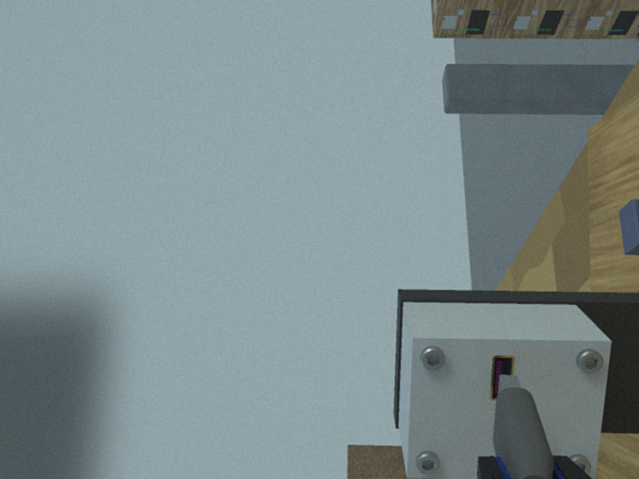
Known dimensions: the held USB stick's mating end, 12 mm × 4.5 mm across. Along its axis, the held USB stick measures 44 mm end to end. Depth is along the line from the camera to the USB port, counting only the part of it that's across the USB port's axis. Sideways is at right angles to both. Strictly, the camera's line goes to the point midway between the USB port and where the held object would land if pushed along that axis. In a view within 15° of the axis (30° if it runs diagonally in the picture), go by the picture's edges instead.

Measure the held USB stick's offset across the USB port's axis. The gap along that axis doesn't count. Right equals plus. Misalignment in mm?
-1.0 mm
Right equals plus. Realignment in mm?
1.0 mm
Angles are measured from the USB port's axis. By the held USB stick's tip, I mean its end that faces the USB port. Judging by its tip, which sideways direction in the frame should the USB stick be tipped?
Left
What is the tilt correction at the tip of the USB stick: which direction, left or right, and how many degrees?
Left, 6°
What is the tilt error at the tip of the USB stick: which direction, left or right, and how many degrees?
Right, 6°
